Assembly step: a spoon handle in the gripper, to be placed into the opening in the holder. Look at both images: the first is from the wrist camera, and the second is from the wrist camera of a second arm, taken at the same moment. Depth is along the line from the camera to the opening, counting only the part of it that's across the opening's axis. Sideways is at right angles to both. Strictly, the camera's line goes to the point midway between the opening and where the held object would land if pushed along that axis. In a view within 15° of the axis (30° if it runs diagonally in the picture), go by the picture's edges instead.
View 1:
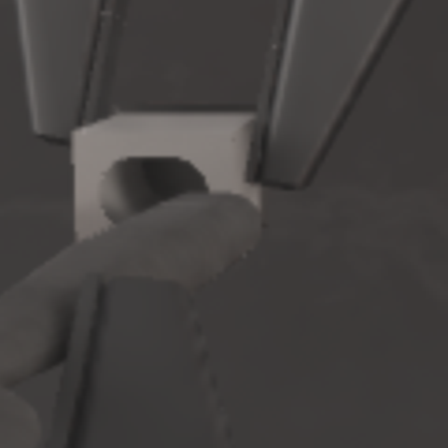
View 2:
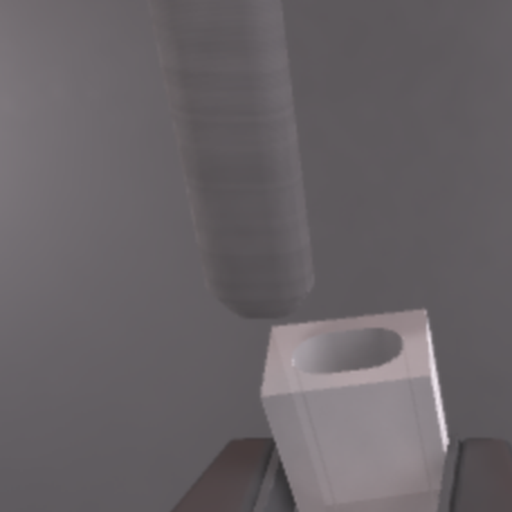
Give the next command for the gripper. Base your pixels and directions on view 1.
Tilt the spoon handle's tail end 7° right, pivoting on its leading end. Shift the spoon handle 10 mm left and 3 mm up in the image. Then guide it straight in.
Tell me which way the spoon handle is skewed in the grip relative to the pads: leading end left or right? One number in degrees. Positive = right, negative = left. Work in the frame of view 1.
7
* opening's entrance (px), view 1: (153, 193)
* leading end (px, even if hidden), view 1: (219, 220)
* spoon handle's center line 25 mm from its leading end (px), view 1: (169, 249)
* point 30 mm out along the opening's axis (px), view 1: (111, 224)
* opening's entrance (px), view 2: (348, 350)
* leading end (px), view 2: (265, 308)
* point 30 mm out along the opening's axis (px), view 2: (297, 138)
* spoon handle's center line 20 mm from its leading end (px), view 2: (242, 166)
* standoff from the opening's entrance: 6 mm
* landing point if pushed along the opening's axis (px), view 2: (277, 347)
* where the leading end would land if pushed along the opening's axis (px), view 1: (224, 214)
